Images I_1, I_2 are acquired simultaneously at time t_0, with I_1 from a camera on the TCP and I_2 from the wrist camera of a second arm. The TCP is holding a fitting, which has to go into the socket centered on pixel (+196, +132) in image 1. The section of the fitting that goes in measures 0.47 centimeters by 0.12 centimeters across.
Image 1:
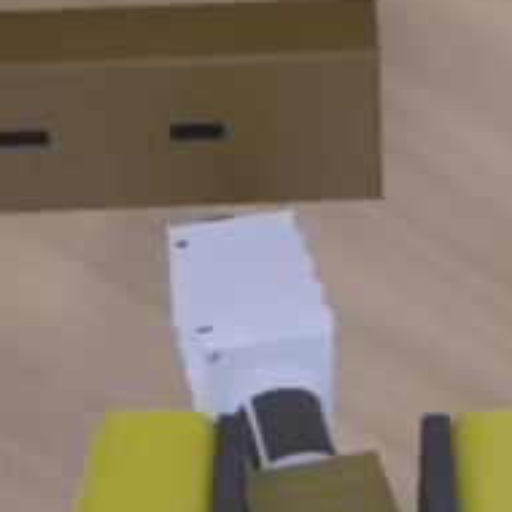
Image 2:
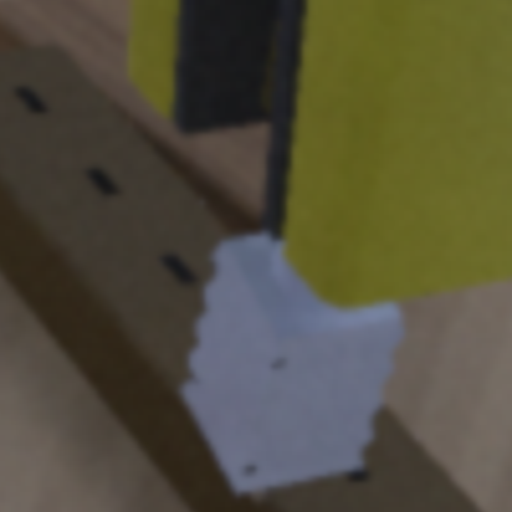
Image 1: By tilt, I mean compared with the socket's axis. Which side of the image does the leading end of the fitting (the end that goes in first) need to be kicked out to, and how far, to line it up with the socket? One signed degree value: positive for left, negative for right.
-13°
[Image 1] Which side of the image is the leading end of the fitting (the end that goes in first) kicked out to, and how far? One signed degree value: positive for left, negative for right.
13°
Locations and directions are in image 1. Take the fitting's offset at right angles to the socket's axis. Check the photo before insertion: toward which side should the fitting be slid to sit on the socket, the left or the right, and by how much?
The left, 2.7 mm
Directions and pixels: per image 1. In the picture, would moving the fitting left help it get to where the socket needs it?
Yes
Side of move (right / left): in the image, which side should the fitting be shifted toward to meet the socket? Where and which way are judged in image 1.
Left
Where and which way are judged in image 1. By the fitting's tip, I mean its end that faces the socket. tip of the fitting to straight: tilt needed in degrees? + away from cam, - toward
-2°
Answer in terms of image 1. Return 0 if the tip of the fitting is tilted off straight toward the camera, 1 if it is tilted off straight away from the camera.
1
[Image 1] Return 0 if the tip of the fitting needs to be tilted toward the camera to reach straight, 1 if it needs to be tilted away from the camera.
0
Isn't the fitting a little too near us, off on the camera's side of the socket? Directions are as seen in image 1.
No
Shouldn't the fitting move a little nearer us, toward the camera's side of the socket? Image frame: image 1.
Yes
